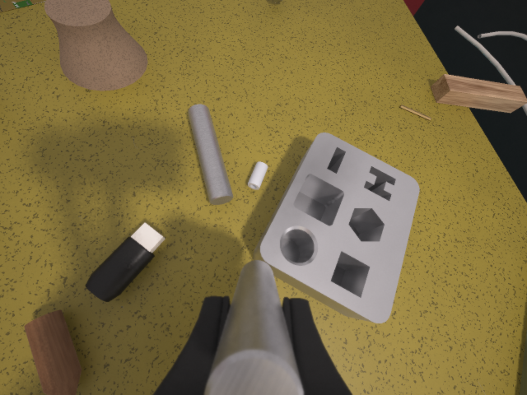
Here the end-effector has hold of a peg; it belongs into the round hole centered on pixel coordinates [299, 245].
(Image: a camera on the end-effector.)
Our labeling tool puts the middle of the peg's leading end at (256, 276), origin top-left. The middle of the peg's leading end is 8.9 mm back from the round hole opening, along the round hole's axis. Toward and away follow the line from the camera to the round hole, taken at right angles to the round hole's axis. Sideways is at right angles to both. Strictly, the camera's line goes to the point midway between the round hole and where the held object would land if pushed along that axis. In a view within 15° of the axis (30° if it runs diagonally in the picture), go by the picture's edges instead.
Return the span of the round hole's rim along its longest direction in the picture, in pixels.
35

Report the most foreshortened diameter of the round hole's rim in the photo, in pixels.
32

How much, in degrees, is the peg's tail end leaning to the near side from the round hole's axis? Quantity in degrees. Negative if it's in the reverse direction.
15

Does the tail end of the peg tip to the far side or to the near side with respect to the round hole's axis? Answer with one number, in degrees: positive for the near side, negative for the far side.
15

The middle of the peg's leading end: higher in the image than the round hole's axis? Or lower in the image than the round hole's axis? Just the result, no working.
lower

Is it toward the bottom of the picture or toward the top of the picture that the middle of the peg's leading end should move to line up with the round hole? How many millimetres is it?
5.8 mm up

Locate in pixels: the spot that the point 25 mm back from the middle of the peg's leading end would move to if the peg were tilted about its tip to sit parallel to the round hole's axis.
(265, 274)

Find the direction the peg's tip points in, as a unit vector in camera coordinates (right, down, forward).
[0.00, 0.06, 1.00]

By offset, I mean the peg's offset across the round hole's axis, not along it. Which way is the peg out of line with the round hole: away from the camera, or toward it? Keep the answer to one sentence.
It is out of line toward the camera.

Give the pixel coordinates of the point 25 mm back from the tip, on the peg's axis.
(256, 292)

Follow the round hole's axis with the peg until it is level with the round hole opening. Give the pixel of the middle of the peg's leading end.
(254, 277)

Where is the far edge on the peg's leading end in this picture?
(270, 271)
